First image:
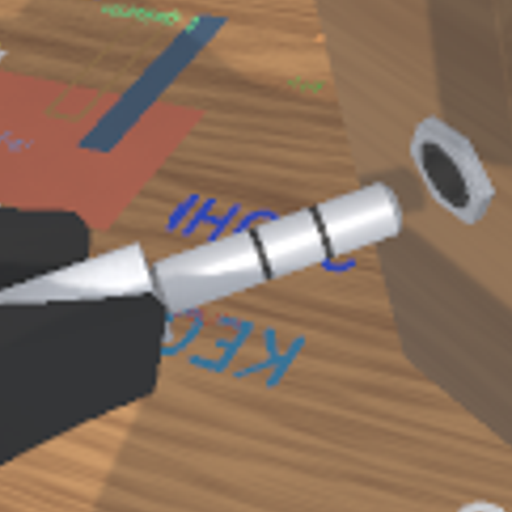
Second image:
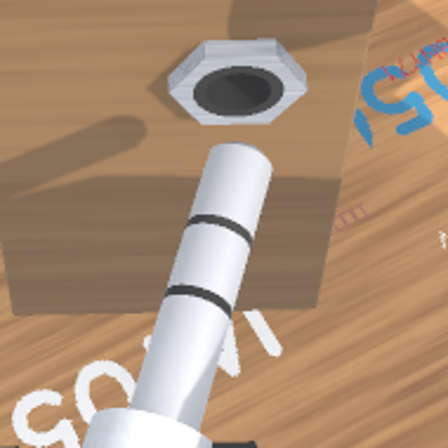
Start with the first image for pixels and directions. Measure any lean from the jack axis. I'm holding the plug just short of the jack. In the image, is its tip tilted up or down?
Down

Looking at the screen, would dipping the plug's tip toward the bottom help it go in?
No

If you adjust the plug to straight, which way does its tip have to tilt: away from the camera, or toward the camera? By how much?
Away from the camera, 13 degrees
